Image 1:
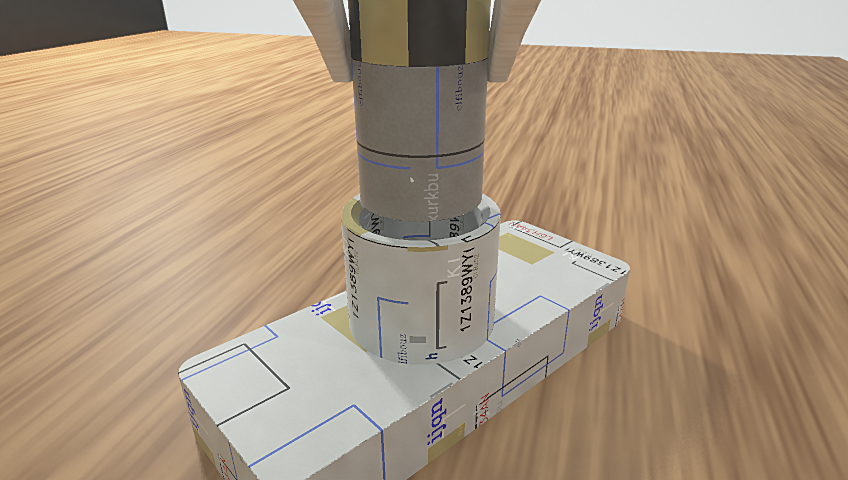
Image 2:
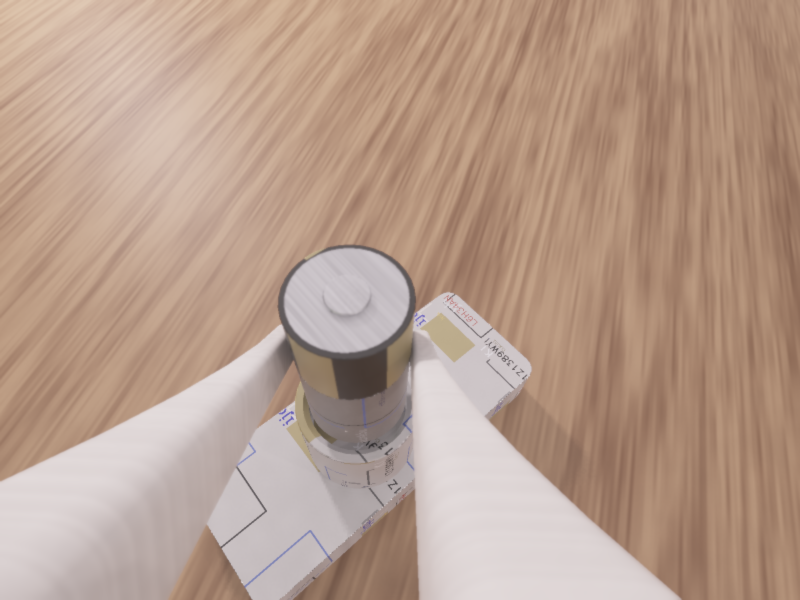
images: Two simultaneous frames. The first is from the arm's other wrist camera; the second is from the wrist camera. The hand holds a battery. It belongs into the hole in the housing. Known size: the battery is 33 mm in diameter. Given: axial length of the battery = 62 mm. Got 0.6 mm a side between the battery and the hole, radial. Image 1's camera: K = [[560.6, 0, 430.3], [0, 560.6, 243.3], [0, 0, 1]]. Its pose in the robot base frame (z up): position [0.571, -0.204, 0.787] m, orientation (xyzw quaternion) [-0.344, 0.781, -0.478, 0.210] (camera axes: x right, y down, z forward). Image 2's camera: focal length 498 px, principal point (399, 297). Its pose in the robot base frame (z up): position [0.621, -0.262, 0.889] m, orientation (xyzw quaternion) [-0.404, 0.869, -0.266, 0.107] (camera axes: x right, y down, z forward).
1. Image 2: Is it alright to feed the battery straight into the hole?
Yes. It's lined up and straight, so push it straight in.
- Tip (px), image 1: (421, 197)
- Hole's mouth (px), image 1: (420, 209)
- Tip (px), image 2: (357, 395)
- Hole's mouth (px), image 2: (357, 399)
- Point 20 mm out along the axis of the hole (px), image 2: (355, 375)
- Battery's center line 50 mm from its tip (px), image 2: (349, 320)
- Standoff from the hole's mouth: 3.6 mm
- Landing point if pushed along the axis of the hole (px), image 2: (358, 399)
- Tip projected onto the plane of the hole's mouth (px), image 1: (421, 209)
